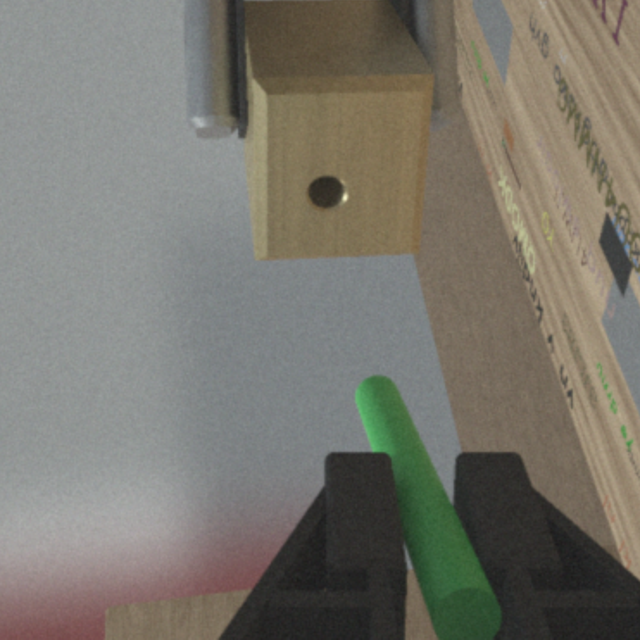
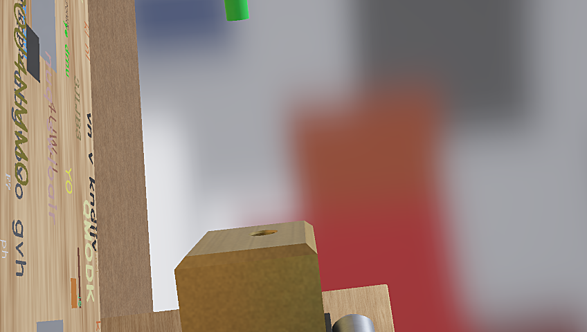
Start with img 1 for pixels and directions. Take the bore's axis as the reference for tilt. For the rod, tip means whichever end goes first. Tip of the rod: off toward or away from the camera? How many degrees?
Away, 18°
